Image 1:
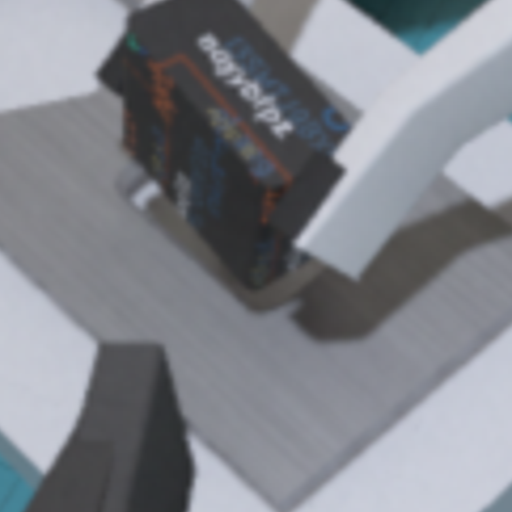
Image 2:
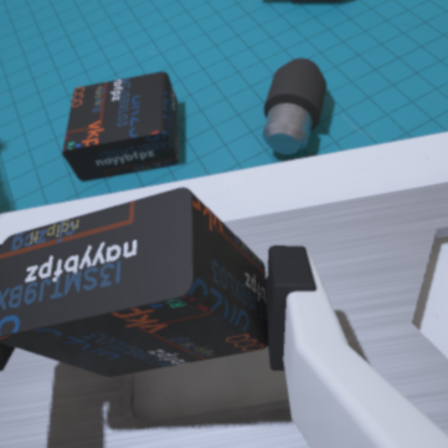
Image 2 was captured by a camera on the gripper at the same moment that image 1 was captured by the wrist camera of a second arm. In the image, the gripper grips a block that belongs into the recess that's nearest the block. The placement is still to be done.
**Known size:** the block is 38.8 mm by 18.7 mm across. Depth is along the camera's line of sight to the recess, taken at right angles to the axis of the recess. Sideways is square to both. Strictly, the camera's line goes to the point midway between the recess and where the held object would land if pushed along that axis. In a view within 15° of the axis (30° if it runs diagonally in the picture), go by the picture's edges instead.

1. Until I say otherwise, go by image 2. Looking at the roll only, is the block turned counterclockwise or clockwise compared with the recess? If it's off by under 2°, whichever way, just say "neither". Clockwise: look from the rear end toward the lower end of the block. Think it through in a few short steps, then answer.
Across its lower end, its midline runs from (182, 275) to (182, 364)
Matched to the recess, that would run from (180, 276) to (185, 363)
So it's rolled about 4° clockwise
So: clockwise
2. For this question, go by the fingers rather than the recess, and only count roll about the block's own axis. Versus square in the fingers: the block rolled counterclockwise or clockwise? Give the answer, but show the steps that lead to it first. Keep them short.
Across its lower end, its midline runs from (182, 275) to (182, 364)
Square in the fingers, that would run from (184, 274) to (180, 364)
So it's rolled about 4° counterclockwise
So: counterclockwise
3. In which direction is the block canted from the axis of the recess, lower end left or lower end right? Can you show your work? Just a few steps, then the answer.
Lower end at (182, 317)
30 mm back along its center line: (98, 269)
If it were straight, that would be at (137, 242)
The difference has a component of 47.7 px left
At about 6.19 px/mm, that's 47.7 / 6.19 = 7.7 mm
Its rear end leans asin(7.7 / 30) = 15° that way, so its lower end points right
So: right
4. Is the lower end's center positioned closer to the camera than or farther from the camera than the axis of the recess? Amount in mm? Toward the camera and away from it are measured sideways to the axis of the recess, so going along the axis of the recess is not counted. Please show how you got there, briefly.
Image 2: lower end at (182, 317), recess at (220, 353)
Image 1: lower end at (226, 191), recess at (234, 209)
Let g be the gap along the axis, d the offset away from image 2's camera, and s the offset to the right in image 2
s ≈ -3.2 mm
In image 2 it looks 10.2 mm out along the axis: 0.41 g + 0.91 d + 0.03 s = 10.2
In image 1 it looks 3.4 mm out along the axis: 0.63 g - 0.63 d + 0.45 s = 3.4
Solving: g = 13.1 mm, d = 5.4 mm
So: 5.4 mm farther
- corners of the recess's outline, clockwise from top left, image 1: (116, 181), (207, 118), (354, 238), (262, 309)
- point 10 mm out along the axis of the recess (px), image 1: (225, 175)
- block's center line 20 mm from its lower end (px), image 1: (234, 127)
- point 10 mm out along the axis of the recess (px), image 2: (211, 335)
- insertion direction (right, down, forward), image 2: [0.17, 0.65, 0.74]
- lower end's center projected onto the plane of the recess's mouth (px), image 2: (197, 342)
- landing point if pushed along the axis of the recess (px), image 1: (237, 236)
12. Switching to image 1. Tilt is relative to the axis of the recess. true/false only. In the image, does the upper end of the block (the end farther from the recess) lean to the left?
false
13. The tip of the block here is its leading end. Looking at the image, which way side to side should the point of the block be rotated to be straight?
Right
